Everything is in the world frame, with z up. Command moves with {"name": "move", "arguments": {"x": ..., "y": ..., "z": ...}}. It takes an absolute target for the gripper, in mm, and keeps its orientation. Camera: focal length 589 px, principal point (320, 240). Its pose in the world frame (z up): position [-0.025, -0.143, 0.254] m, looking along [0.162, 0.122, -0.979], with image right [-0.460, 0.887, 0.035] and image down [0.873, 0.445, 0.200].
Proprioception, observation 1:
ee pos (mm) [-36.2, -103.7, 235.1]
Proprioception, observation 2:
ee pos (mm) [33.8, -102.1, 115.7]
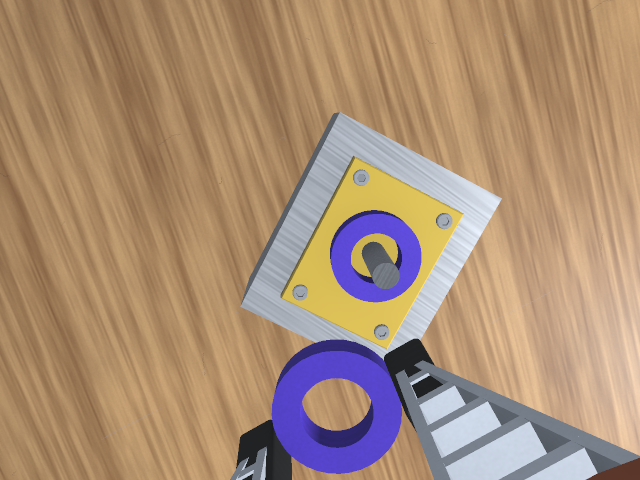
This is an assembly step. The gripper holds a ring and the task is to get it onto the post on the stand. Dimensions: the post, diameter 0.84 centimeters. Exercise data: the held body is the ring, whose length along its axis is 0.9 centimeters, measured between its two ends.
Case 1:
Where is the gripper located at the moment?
[33.8, -102.1, 115.7]

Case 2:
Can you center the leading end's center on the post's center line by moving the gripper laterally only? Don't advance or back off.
{"name": "move", "arguments": {"x": 5.5, "y": -97.2, "z": 115.7}}

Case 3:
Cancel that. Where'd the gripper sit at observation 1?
[-36.2, -103.7, 235.1]

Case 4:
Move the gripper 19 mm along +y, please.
{"name": "move", "arguments": {"x": 33.8, "y": -83.1, "z": 115.7}}
